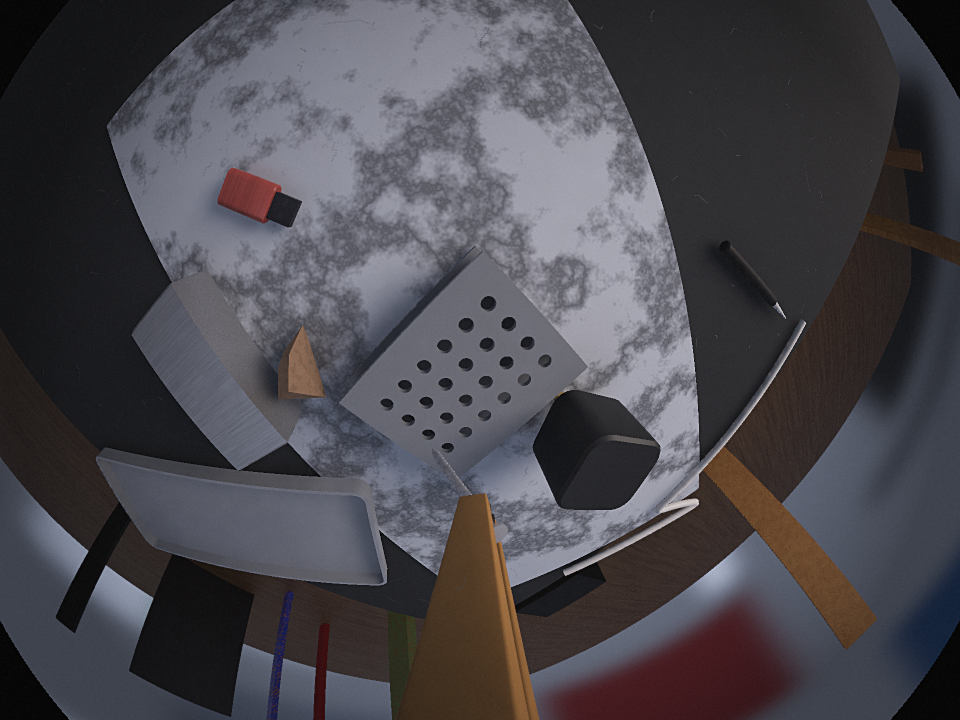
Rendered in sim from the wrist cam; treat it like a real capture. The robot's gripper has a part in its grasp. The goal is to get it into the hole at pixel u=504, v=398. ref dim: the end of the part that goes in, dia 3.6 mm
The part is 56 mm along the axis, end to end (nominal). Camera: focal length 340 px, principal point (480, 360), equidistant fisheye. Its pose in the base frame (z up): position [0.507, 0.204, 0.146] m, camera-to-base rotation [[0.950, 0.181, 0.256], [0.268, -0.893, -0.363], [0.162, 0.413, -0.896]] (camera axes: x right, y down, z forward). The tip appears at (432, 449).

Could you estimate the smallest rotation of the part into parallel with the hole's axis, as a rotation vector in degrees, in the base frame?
[12, -15, 0]
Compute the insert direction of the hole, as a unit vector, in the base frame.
[0.00, 0.00, -1.00]
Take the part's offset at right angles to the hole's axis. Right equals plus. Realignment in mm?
35.3 mm
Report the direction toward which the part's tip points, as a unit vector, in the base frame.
[-0.25, -0.21, -0.95]
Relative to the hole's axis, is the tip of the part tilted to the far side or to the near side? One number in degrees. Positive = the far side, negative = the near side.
5
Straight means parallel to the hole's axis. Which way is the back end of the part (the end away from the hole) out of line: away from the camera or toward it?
Toward it
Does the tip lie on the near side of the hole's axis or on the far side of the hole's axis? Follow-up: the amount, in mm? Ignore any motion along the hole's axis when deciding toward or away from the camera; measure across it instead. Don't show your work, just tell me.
Far side, 10.2 mm
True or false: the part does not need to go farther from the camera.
True
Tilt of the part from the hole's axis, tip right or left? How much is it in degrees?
Left, 18°
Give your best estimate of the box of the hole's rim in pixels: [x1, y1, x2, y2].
[497, 392, 510, 404]
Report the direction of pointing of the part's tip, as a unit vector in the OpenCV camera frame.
[-0.45, -0.25, 0.86]
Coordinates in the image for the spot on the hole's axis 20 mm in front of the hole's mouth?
(515, 424)
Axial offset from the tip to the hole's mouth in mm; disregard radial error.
10.7 mm
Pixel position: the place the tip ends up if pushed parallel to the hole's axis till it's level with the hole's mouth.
(431, 434)
